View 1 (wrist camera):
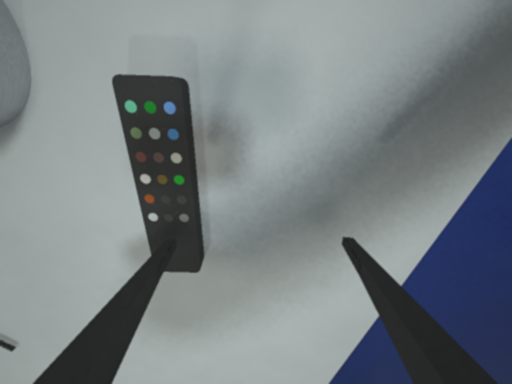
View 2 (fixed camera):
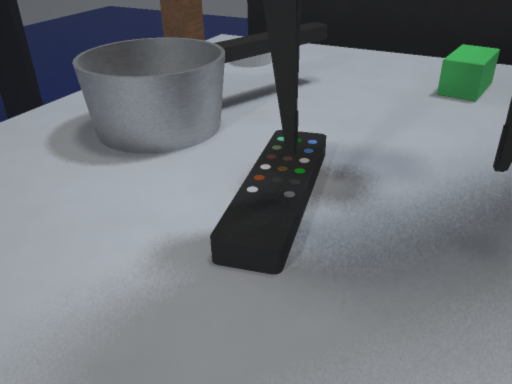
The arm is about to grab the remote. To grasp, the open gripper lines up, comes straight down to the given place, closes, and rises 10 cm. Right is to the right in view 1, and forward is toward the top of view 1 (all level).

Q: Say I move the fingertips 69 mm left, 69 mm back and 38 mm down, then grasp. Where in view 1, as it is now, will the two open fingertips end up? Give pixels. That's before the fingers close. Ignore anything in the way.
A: [129, 275] and [242, 273]

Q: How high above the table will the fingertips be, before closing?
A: 8 mm

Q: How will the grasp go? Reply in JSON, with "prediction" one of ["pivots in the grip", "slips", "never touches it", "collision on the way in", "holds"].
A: {"prediction": "never touches it"}

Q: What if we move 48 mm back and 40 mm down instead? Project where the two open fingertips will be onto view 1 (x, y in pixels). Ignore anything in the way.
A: [199, 256] and [317, 255]

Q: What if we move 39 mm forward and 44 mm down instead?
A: [188, 164] and [329, 161]
